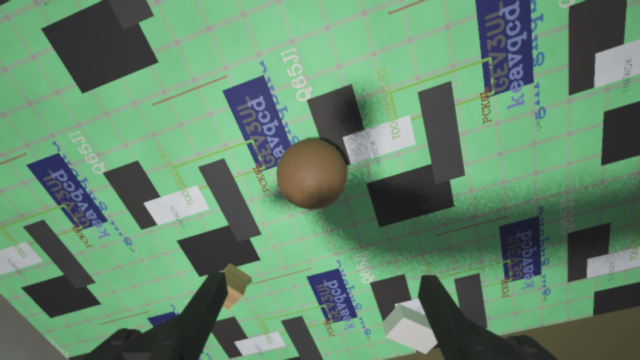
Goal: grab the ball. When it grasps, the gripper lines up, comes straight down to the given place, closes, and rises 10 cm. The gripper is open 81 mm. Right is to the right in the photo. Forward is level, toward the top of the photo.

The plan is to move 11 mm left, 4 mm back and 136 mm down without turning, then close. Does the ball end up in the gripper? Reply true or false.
true
